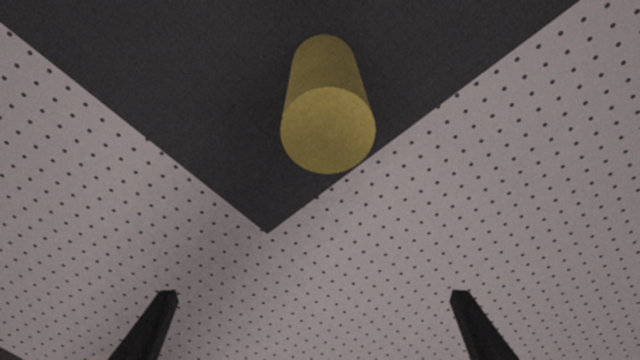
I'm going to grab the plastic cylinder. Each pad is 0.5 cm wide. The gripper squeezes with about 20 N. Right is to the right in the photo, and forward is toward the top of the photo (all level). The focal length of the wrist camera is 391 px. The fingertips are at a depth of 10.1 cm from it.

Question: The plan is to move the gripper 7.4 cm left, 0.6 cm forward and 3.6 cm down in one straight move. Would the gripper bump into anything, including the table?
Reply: No.
